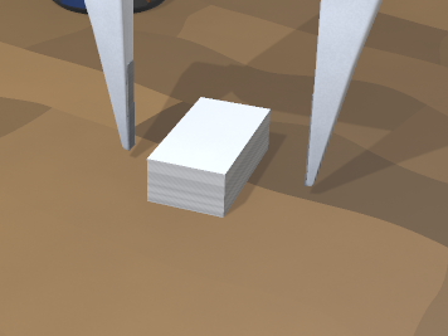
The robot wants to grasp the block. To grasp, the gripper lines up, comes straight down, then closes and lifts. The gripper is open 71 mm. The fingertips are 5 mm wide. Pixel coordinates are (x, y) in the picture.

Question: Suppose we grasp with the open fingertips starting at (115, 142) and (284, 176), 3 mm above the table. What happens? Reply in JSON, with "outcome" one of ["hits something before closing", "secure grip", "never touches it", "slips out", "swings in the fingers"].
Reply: {"outcome": "secure grip"}
